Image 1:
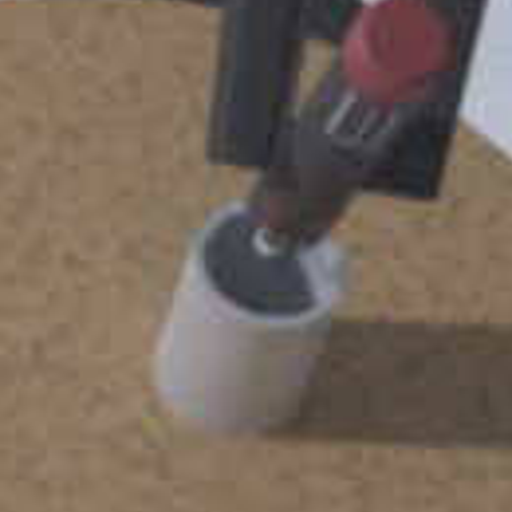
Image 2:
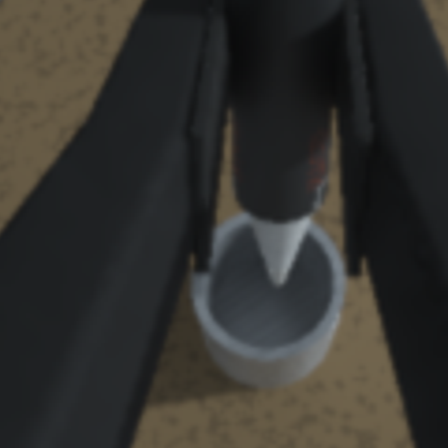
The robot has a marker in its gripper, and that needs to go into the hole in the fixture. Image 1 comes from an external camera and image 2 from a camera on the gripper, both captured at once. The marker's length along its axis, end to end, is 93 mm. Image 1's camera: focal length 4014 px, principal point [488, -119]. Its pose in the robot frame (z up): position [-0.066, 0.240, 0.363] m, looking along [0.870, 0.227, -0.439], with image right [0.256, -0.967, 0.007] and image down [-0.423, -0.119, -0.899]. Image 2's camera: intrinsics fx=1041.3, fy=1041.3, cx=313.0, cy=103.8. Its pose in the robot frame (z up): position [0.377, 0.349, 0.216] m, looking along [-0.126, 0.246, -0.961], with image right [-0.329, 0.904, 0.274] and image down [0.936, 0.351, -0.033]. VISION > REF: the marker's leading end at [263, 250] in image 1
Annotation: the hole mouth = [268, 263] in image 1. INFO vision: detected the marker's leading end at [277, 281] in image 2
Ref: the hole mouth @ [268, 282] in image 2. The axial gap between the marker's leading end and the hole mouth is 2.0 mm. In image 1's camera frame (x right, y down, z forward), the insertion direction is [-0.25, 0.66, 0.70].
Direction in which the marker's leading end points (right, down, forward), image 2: [-0.04, 0.71, 0.71]
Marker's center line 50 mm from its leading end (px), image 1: [334, 144]
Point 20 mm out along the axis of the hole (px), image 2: [269, 243]
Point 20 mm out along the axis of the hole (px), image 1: [301, 174]
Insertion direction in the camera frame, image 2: [-0.04, 0.39, 0.92]
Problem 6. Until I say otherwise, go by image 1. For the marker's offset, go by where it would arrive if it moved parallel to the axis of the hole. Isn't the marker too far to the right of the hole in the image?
No
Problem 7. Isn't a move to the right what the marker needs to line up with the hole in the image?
Yes
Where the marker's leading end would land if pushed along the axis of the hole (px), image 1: [260, 259]
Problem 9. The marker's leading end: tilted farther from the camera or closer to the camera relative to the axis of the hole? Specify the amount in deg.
Farther, 21°
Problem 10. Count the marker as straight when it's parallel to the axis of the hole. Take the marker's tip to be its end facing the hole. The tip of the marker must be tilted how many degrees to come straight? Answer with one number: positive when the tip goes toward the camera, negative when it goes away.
+21°
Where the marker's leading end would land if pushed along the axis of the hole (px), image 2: [277, 285]
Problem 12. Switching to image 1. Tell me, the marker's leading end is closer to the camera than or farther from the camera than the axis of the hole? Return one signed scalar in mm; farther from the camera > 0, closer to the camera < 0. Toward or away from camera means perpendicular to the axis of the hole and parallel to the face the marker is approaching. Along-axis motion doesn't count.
0.2
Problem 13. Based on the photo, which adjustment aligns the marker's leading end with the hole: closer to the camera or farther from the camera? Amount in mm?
Closer, 0.2 mm
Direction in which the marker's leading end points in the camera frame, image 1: [-0.23, 0.35, 0.91]
